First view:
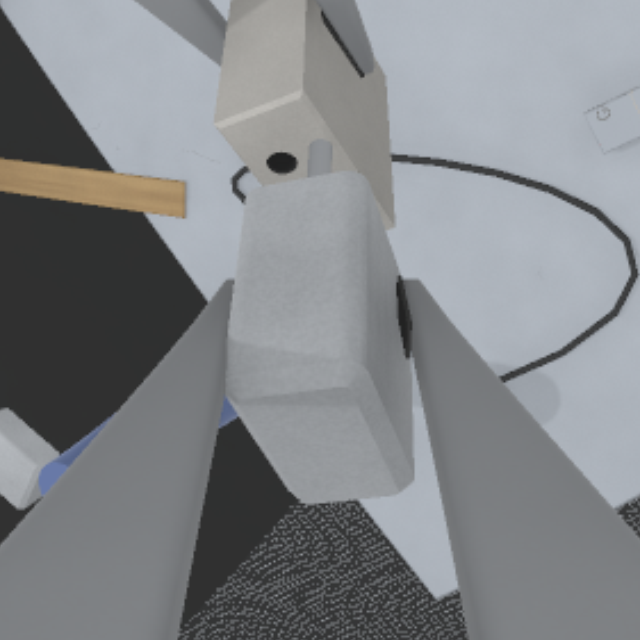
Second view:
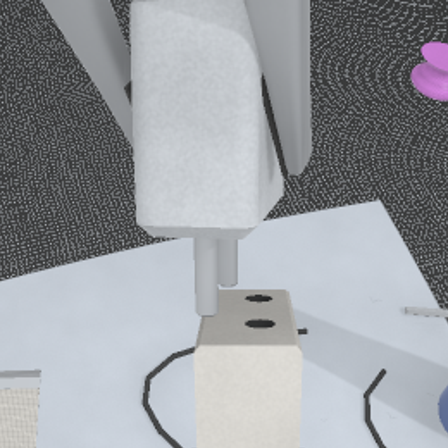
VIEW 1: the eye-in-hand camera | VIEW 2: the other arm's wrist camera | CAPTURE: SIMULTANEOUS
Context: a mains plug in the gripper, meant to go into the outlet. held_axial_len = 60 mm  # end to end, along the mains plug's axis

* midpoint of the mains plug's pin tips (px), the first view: (334, 182)
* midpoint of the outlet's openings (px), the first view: (304, 193)
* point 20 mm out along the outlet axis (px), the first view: (302, 271)
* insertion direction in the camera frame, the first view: [0.01, -0.75, 0.66]
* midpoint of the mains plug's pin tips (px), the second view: (218, 298)
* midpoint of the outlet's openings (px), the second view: (259, 310)
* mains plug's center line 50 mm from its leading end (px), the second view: (215, 45)
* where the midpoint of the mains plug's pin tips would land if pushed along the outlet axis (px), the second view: (218, 314)
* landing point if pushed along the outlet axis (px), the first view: (334, 169)
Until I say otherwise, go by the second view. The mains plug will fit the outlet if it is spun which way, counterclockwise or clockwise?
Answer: counterclockwise
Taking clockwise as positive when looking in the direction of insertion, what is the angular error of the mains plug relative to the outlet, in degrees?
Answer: 10°
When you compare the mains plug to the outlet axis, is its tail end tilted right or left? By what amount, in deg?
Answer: 0°
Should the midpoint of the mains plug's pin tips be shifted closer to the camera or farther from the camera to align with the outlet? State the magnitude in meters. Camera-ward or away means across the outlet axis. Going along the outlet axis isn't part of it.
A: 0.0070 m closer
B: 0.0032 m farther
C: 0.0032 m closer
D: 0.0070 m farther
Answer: B
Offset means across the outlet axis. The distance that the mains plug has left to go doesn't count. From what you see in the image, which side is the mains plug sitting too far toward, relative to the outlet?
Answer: The left
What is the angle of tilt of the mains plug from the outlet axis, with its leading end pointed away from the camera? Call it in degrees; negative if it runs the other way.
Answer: +3
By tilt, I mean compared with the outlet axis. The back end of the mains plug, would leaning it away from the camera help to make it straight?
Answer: Yes
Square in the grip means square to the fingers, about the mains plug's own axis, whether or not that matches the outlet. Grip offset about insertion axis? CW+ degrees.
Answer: -16°
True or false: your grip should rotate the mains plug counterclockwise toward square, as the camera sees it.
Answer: False
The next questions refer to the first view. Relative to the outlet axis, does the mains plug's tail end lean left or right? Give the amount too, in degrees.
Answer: left, 2°
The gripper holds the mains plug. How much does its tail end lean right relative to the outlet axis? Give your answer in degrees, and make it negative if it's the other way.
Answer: -2
